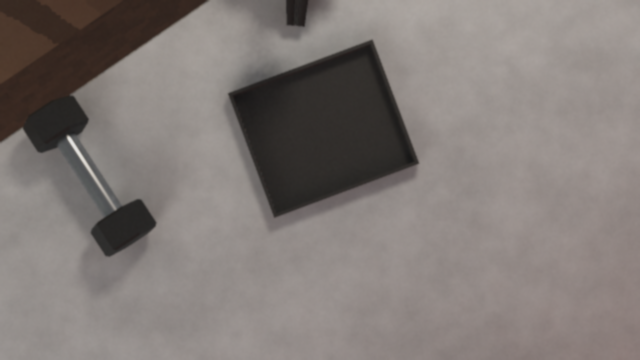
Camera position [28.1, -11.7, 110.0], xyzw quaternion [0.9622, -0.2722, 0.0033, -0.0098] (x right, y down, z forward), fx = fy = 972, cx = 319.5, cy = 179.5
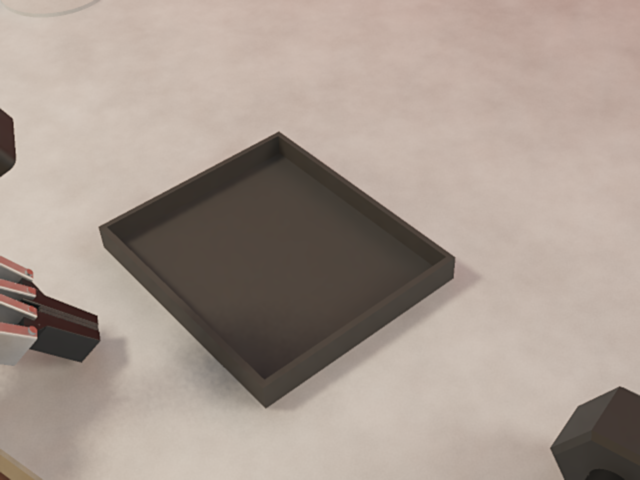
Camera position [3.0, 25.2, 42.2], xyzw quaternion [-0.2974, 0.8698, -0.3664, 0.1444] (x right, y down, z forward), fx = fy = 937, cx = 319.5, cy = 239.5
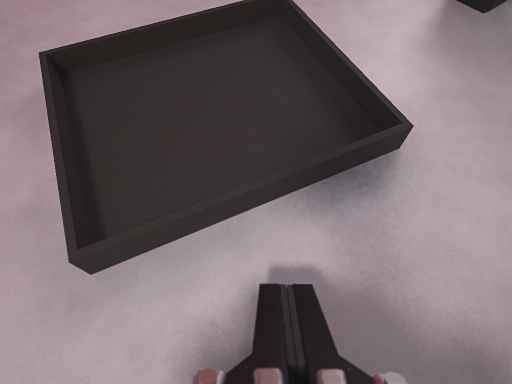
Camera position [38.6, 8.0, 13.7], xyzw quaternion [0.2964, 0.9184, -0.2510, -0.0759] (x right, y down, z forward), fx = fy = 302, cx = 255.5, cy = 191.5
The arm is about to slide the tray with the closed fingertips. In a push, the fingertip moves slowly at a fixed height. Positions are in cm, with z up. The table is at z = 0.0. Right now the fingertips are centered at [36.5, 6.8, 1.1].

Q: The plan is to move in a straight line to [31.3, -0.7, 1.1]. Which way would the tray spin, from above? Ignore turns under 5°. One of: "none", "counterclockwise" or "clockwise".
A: counterclockwise
